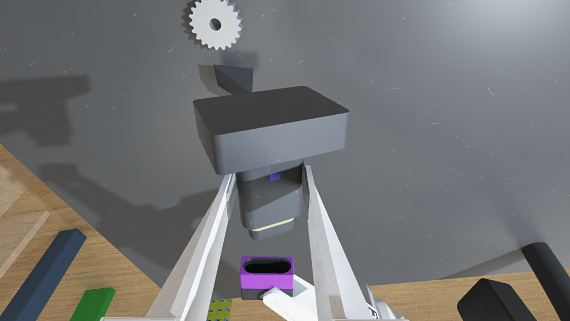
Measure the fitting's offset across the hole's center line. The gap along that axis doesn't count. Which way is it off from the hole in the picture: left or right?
Right

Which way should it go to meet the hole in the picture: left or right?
Left

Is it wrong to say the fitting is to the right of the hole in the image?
No

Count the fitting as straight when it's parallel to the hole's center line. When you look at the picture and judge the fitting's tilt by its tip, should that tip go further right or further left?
The tip should go further left.

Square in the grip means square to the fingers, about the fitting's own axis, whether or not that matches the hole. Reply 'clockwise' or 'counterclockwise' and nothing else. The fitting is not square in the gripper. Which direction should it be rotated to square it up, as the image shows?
clockwise

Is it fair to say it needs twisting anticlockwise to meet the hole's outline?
No
